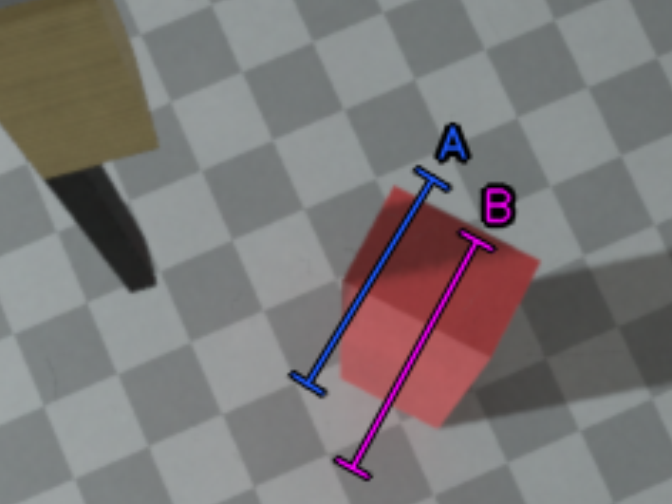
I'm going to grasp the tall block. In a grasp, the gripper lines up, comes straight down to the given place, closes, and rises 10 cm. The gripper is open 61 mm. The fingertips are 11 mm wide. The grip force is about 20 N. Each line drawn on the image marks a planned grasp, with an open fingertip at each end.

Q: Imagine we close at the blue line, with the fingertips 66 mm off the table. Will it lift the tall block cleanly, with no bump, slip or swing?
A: Yes.
